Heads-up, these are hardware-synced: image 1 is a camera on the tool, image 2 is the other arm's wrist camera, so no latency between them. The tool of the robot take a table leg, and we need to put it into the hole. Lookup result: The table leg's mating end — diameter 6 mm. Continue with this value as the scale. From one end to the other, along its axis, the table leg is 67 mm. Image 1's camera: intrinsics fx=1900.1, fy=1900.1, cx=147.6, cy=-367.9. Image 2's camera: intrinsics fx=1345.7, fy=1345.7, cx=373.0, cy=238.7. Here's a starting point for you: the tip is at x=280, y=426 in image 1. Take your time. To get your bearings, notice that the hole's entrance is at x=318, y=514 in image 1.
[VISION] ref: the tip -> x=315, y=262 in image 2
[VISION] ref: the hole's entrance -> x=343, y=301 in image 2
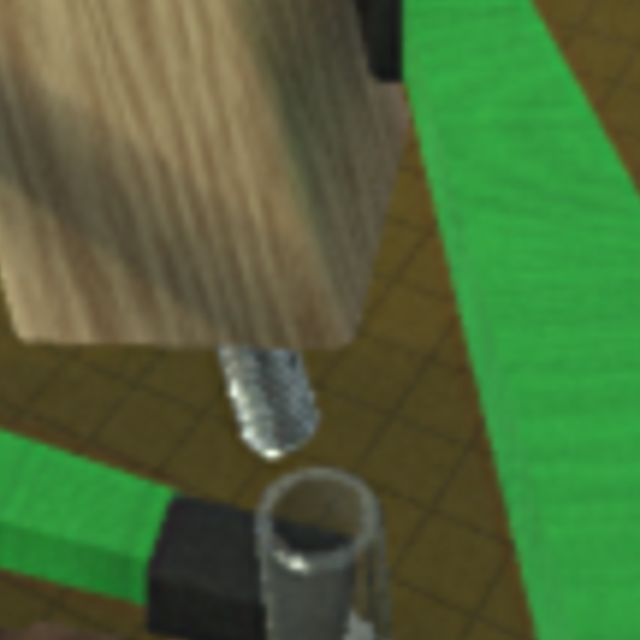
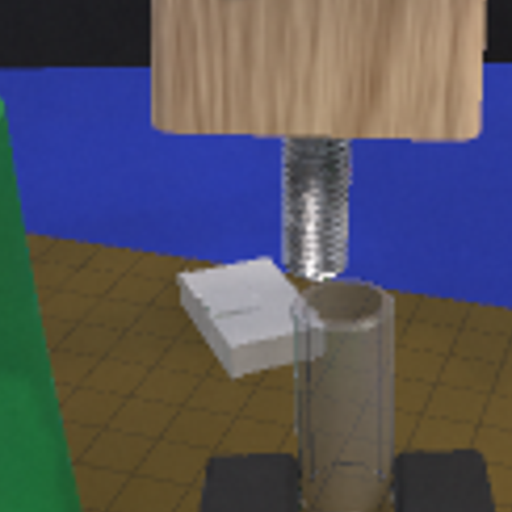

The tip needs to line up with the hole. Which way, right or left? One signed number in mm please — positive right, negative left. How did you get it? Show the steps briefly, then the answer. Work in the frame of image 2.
Tip at x=315, y=262, hole at x=343, y=301
Gap along the axis ≈ 5.9 mm
Pushed straight in, it lands at x=316, y=317
Its miss has a component of 27.3 px left
Scale that way ≈ 10.51 px/mm
Offset = 27.3 / 10.51 = 2.6 mm
Answer: 2.6
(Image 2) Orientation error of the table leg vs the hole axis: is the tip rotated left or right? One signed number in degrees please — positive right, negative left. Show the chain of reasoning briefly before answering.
Tip at x=315, y=262
20 mm back along its center line: x=318, y=68
If it were straight, that would be at x=309, y=56
The difference has a component of 9.4 px right
At about 11.84 px/mm, that's 9.4 / 11.84 = 0.8 mm
Its tail end leans asin(0.8 / 20) = 2° that way, so its tip points left
Answer: -2
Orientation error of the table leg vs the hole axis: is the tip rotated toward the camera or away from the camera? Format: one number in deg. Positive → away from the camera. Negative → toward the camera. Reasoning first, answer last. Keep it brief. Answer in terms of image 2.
If it were straight, the table leg would be seen about 62° from end-on
It's seen about 54° from end-on
Its tail end leans 62 - 54 = 8° toward the camera, so its tip points away from the camera
Answer: 8
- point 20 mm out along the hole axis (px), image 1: x=296, y=311
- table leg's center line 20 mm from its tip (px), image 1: x=222, y=226
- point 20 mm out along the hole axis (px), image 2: x=340, y=107
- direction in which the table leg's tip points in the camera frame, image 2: [-0.04, 0.82, 0.57]
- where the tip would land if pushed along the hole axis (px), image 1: x=287, y=483
